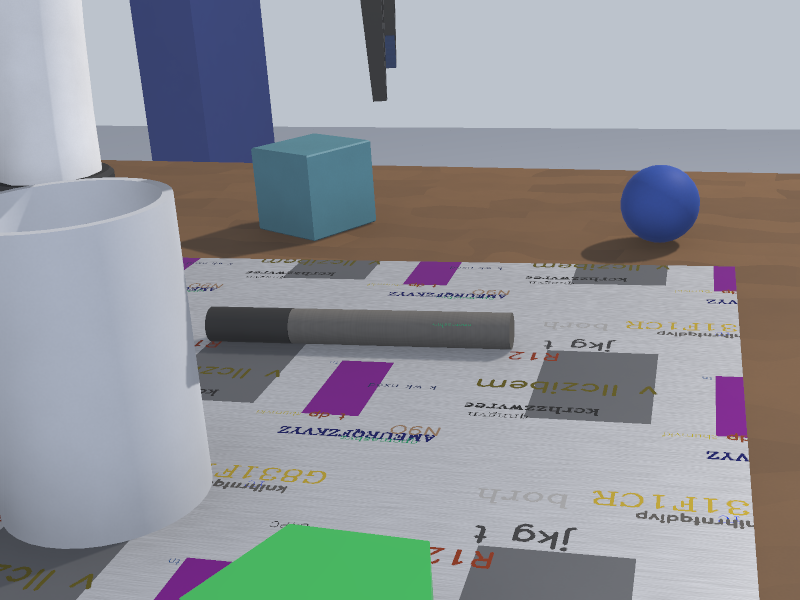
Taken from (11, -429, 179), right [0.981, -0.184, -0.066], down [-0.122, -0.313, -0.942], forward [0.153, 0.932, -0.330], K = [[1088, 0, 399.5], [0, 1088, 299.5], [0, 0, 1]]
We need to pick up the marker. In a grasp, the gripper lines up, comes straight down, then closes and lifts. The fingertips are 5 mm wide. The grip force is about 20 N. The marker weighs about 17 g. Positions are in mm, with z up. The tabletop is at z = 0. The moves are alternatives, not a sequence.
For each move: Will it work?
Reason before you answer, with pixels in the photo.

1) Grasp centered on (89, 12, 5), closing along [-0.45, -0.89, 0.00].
Open fingertips: (386, 377) and (439, 302)
Their height above the table: 5 mm
Way in: clear.
The fingers overlap it by 11 mm from their tips.
Width at the pads: 15 mm
Once gripped, the pads press on it head-on.
Weight: about 17 g
Center of mass: (356, 327), 28 mm horizontally from the middle of where it's gripped
The pads can hold that.
Answer: Yes.

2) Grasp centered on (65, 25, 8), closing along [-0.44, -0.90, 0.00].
Open fingertips: (323, 366) and (384, 295)
Their height above the table: 8 mm
Way in: clear.
The fingers overlap it by 8 mm from their tips.
Width at the pads: 15 mm
Once gripped, the pads press on it head-on.
Weight: about 17 g
Center of mass: (356, 327), 0 mm horizontally from the middle of where it's gripped
The pads can hold that.
Answer: Yes.

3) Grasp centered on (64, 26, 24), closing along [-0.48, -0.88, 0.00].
Open fingertips: (314, 328) and (384, 262)
Their height above the table: 24 mm
Way in: clear.
Between the pads: nothing. They close 8 mm short of it.
Answer: No.

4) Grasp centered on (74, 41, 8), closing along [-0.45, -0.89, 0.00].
Open fingertips: (338, 349) and (396, 282)
Their height above the table: 8 mm
Way in: clear.
The fingers overlap it by 8 mm from their tips.
Width at the pads: 15 mm
Once gripped, the pads press on it about 5° from head-on.
Weight: about 17 g
Center of mass: (356, 327), 1 mm horizontally from the middle of where it's gripped
The pads can hold that.
Answer: Yes.

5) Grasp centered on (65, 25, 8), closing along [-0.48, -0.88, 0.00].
Open fingertips: (319, 366) and (388, 295)
Their height above the table: 8 mm
Way in: clear.
The fingers overlap it by 8 mm from their tips.
Width at the pads: 15 mm
Once gripped, the pads press on it head-on.
Weight: about 17 g
Center of mass: (356, 327), 1 mm horizontally from the middle of where it's gripped
The pads can hold that.
Answer: Yes.

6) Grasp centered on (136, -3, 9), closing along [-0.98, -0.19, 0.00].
Open fingertips: (434, 346) and (616, 308)
Their height above the table: 9 mm
Way in: clear.
The fingers overlap it by 7 mm from their tips.
They only catch its edge, so the first finger pushes it aside.
Answer: No.
